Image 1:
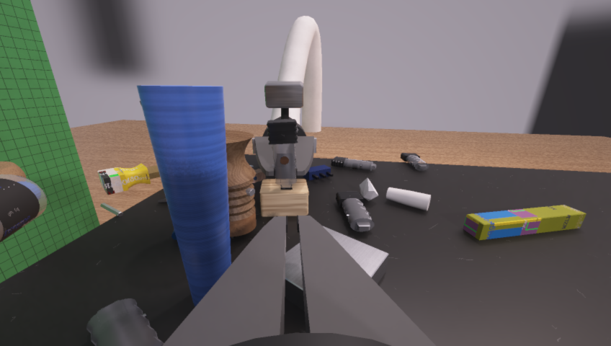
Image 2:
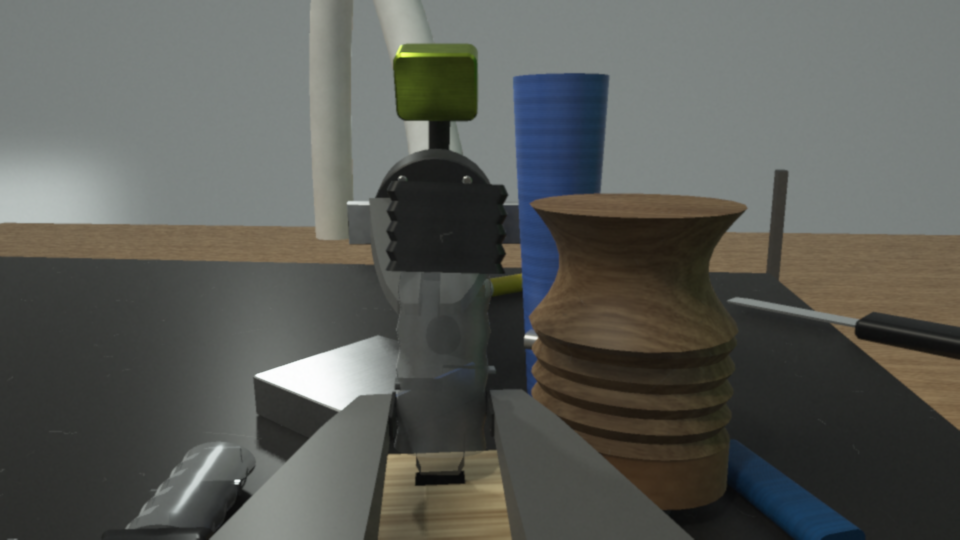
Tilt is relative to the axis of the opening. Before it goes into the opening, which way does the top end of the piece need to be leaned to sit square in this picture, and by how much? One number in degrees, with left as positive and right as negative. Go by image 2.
3°
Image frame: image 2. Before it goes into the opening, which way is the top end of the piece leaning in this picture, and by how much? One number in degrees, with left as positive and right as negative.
-3°
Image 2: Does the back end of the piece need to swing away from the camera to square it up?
No
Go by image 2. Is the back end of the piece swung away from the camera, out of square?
Yes
